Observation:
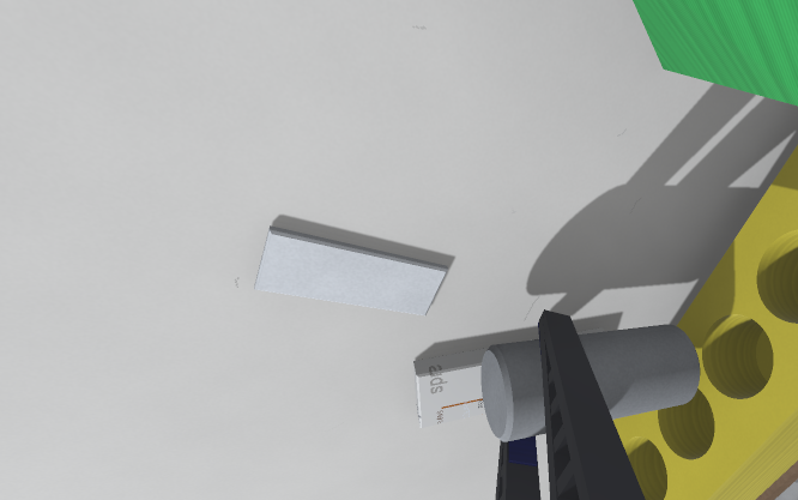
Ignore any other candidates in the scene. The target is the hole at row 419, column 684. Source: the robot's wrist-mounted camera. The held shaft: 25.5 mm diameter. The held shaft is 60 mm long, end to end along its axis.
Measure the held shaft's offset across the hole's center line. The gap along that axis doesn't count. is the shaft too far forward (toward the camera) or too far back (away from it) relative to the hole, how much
too far forward, 10.3 mm

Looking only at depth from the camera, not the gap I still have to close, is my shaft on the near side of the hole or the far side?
It's on the near side.

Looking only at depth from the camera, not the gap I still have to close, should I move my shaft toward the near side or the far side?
Toward the far side.

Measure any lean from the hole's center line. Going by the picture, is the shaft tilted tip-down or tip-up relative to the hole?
tip-up

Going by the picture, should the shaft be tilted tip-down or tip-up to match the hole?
tip-down

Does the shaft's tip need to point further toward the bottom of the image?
Yes

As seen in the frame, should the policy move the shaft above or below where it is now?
Below

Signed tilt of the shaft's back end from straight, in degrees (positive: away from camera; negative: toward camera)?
+8°

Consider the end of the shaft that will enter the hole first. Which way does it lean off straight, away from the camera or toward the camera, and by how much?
Toward the camera, 8°

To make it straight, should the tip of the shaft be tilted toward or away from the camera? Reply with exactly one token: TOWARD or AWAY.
AWAY
